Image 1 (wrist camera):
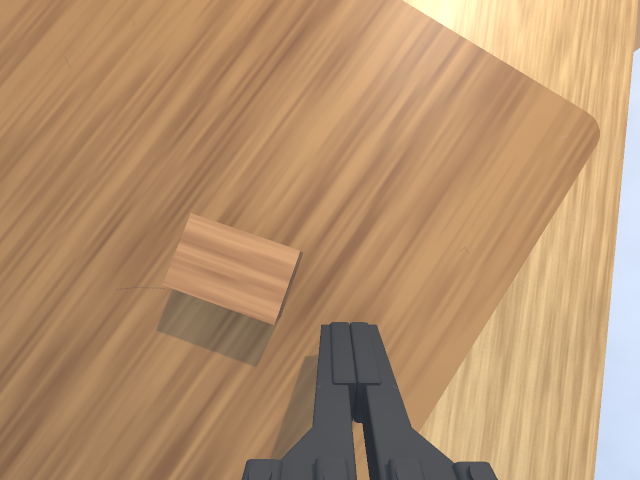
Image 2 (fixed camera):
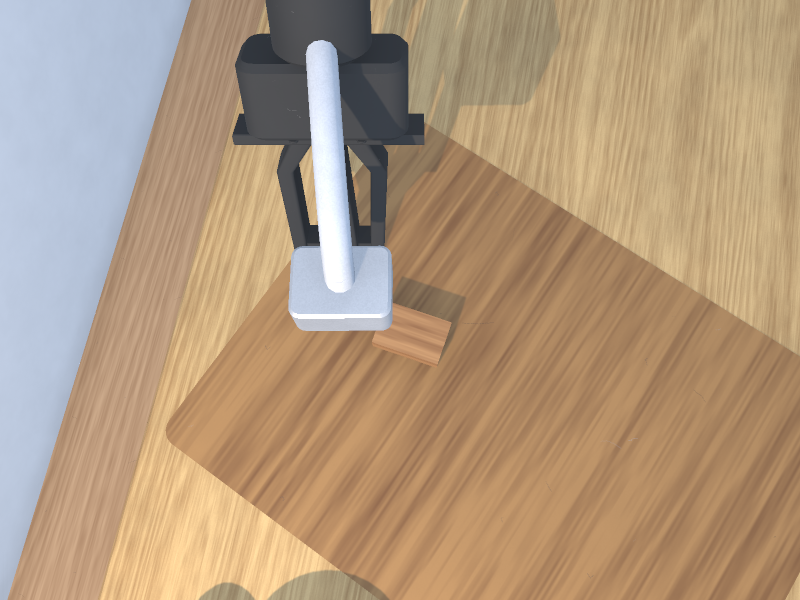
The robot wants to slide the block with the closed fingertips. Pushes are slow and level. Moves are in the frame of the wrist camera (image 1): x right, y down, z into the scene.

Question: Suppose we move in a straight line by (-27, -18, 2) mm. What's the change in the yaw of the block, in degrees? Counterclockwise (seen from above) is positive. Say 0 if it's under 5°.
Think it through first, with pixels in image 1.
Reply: The push goes from (348, 341) to (277, 293).
In image 1, it goes mostly left.
The center of mass is at (238, 267).
The push's line passes through the center of mass.
Pushing left, through the center of mass, slides it with almost no turn.
Answer: 0
